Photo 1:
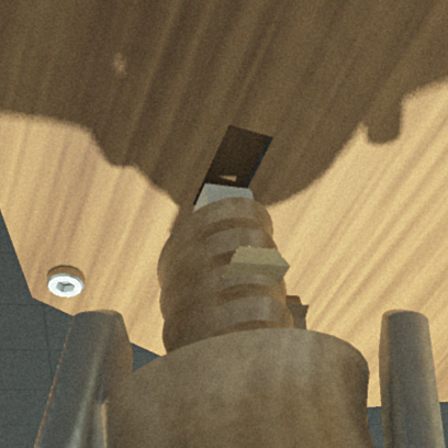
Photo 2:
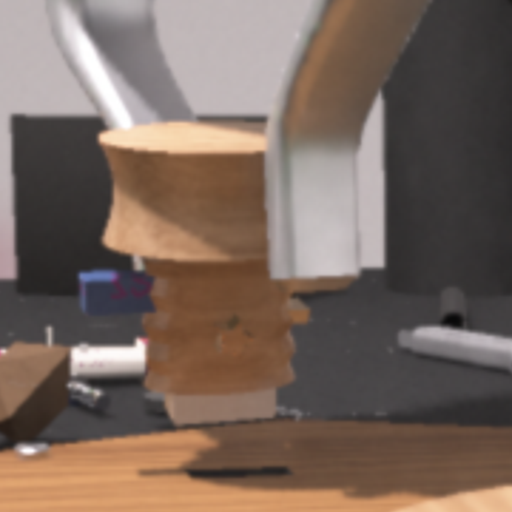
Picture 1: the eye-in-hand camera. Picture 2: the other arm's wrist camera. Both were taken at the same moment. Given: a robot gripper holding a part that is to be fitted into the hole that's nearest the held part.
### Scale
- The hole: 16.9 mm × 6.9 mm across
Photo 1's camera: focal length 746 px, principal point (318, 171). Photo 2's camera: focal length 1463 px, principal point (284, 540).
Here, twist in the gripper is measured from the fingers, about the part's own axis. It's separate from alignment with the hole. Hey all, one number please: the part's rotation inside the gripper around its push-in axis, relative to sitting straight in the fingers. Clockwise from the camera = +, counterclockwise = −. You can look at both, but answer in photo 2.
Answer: 23.3°
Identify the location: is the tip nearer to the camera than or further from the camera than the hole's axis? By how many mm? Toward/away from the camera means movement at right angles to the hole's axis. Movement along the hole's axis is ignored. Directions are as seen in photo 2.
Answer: further, 1.9 mm
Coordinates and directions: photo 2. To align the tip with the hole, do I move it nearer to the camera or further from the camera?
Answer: nearer
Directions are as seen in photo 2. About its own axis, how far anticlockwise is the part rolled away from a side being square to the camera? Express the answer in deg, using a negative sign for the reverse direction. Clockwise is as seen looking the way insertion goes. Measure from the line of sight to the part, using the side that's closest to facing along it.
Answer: 12.1
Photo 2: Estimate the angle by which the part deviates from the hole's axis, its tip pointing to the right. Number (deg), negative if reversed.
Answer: 0.7
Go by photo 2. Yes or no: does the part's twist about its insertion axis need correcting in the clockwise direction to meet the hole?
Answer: Yes
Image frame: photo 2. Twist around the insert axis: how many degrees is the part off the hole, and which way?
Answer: 1.7°, counterclockwise
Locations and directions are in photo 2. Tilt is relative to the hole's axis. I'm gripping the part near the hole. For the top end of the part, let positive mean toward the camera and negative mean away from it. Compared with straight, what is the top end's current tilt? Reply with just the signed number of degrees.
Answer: 8.4
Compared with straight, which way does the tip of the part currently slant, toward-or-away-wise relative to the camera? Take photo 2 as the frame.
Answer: Away from the camera
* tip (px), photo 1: (210, 222)
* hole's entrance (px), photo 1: (231, 171)
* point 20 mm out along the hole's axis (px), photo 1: (233, 273)
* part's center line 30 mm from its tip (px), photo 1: (238, 420)
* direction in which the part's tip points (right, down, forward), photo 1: [-0.21, -0.72, 0.66]
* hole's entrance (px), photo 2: (239, 472)
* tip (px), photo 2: (220, 415)
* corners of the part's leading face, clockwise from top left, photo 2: (168, 412), (263, 405), (273, 417), (175, 425)
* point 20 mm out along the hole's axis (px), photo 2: (239, 348)
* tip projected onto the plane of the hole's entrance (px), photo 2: (220, 470)
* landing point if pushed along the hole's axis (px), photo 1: (210, 180)
